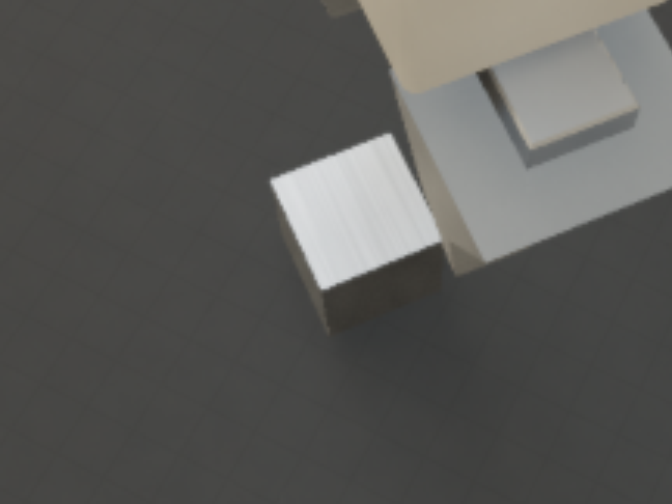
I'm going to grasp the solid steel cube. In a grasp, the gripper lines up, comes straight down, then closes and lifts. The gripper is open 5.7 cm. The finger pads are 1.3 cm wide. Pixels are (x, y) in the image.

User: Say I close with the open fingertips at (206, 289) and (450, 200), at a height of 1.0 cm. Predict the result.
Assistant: It's held firmly, and lifts cleanly.
